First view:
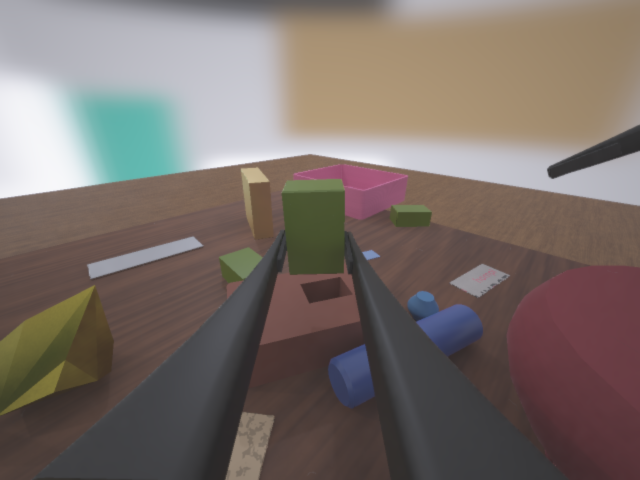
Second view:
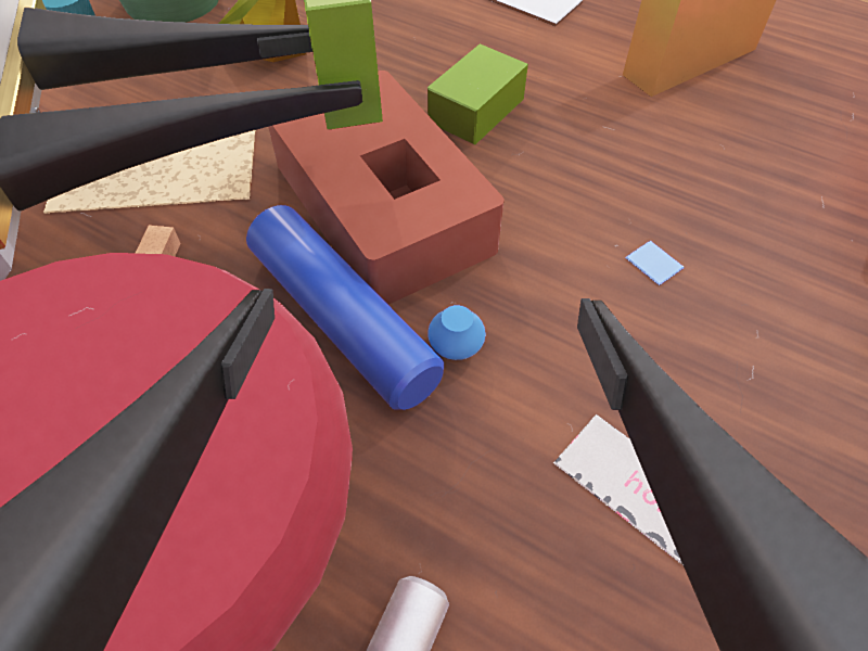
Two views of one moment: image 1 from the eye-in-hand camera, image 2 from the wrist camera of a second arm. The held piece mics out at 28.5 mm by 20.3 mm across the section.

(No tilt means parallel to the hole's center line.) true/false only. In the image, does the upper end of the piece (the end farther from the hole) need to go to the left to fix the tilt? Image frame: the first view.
false
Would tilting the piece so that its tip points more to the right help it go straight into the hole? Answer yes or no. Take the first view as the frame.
no
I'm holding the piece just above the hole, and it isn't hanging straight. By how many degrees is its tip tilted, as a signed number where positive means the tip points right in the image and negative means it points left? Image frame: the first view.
2.5°
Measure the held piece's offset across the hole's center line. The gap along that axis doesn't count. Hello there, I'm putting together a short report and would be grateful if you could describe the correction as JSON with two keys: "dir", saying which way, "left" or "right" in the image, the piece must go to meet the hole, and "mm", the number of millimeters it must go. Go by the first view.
{"dir": "right", "mm": 5.7}
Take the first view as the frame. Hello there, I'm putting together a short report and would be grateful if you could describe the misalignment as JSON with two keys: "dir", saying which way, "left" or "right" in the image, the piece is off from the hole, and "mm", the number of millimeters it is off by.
{"dir": "left", "mm": 5.7}
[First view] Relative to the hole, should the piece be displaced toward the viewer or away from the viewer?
Away from the viewer
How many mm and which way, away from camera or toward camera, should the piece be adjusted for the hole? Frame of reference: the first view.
16.7 mm away from the camera.
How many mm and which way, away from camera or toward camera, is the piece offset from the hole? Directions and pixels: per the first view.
16.7 mm toward the camera.
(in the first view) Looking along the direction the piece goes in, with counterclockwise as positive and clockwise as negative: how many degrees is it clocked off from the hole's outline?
-18.7°
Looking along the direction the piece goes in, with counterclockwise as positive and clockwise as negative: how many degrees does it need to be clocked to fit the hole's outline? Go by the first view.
18.7°
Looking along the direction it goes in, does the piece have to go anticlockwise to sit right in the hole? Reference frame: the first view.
Yes
